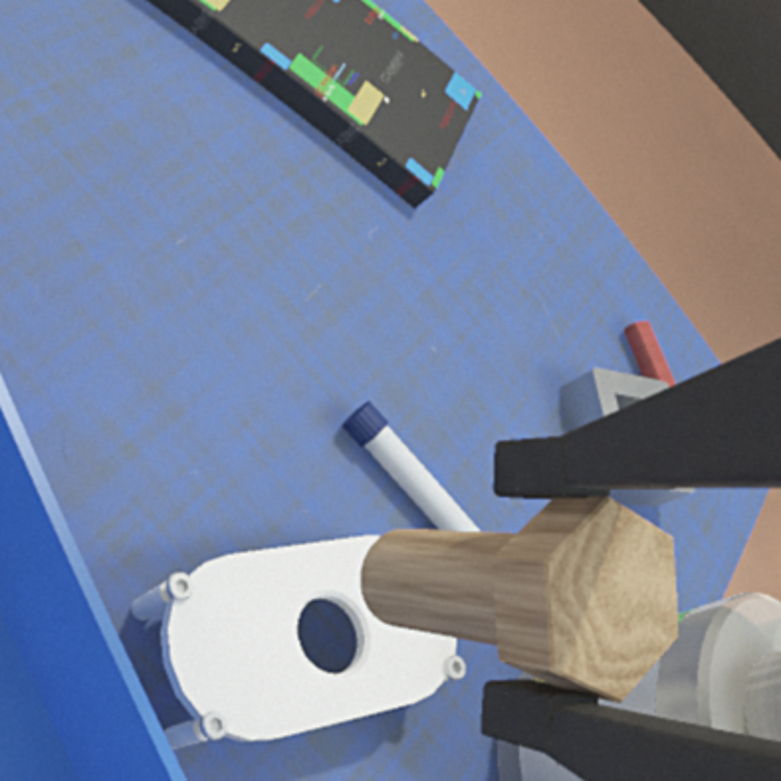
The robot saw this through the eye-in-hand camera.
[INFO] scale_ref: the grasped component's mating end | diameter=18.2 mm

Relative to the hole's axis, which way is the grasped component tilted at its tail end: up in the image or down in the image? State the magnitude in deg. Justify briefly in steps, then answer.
Tip at x=401, y=578
50 mm back along its center line: x=585, y=598
If it were straight, that would be at x=599, y=490
The difference has a component of 92.2 px down in the image
At about 6.78 px/mm, that's 92.2 / 6.78 = 13.6 mm
Its tail end leans asin(13.6 / 50) = 16° that way, so its tip points up in the image
So: Down, 16°
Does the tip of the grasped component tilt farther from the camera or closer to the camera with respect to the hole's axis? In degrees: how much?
Farther, 11°
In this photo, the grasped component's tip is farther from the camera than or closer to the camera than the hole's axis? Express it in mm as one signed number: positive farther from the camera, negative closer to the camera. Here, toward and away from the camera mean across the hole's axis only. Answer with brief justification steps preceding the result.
Tip at x=401, y=578, hole at x=333, y=633
Gap along the axis ≈ 46.3 mm
Pushed straight in, it lands at x=274, y=633
Its miss has a component of 54.8 px closer to the camera
Scale that way ≈ 3.69 px/mm
Offset = 54.8 / 3.69 = 14.9 mm
So: -14.9
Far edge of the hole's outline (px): x=363, y=621
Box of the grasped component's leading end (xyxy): [359, 528, 442, 627]
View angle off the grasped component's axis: 33°
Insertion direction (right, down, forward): [-0.49, 0.28, 0.83]
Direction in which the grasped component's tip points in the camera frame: [-0.41, -0.03, 0.91]
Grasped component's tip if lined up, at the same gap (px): x=465, y=580
